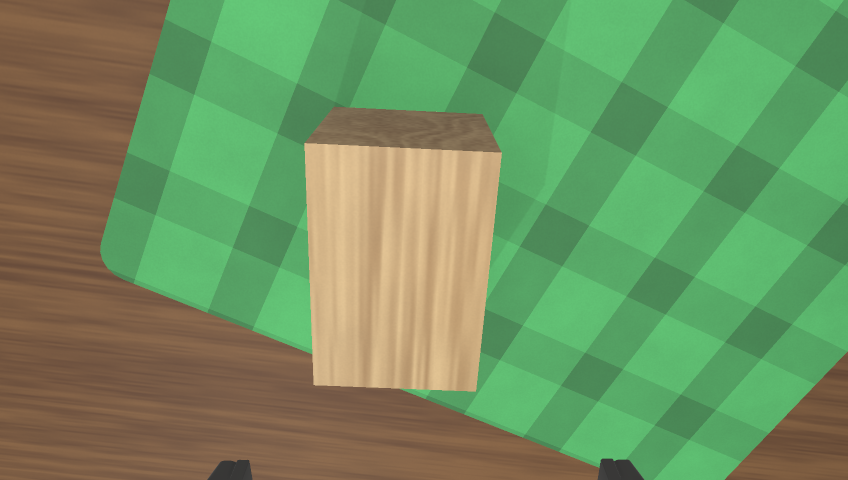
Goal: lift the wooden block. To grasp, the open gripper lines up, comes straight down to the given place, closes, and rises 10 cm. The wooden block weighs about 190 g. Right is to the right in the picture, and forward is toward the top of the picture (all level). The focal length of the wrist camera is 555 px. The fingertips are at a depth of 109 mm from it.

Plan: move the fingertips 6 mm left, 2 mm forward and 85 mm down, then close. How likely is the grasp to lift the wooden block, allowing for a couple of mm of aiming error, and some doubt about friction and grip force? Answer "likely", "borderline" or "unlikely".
borderline

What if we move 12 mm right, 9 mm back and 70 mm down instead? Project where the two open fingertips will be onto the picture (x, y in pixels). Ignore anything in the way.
[355, 321] and [568, 320]

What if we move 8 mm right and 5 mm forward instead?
[291, 453] and [643, 452]
